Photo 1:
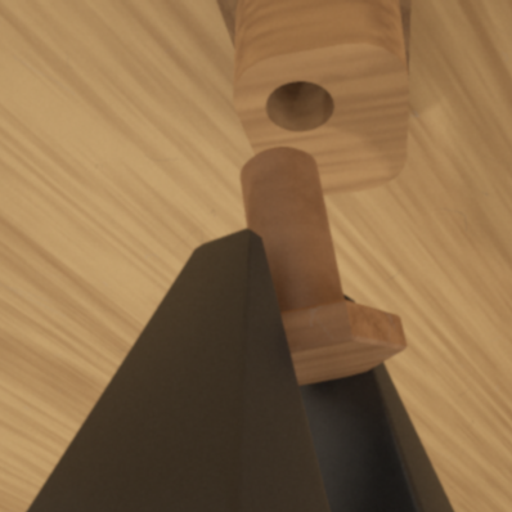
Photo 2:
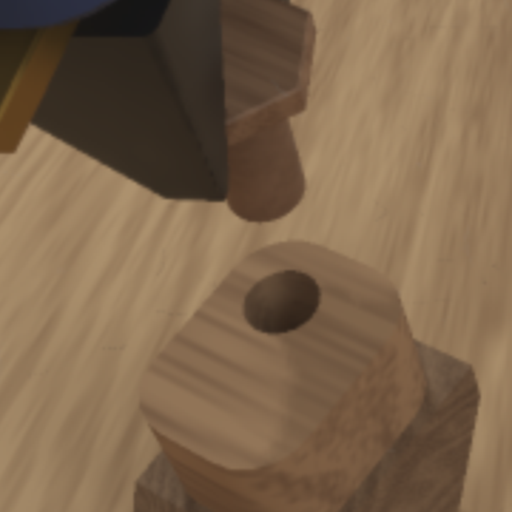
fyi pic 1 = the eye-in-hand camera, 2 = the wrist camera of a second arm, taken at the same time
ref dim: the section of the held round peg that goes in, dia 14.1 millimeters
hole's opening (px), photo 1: (299, 108)
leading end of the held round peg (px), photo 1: (278, 168)
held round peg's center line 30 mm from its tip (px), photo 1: (304, 324)
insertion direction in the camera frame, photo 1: [-0.02, -0.94, 0.35]
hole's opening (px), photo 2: (281, 301)
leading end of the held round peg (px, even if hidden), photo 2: (266, 192)
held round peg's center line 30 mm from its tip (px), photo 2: (231, 82)
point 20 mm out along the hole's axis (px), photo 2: (252, 230)
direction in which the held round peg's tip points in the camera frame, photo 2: [0.27, 0.48, 0.84]
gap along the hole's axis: 2.0 cm
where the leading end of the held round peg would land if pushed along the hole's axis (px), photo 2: (295, 265)
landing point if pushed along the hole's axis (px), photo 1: (277, 81)

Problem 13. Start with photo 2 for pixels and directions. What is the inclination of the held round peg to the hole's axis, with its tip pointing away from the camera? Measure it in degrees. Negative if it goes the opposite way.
8

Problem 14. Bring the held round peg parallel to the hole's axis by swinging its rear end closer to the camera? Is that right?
no

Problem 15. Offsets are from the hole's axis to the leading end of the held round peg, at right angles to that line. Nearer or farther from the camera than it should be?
farther

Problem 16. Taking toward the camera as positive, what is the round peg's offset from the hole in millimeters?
-7 mm

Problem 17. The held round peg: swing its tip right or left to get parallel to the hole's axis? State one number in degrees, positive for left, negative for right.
-2

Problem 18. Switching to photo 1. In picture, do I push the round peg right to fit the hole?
Yes

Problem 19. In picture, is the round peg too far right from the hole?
No
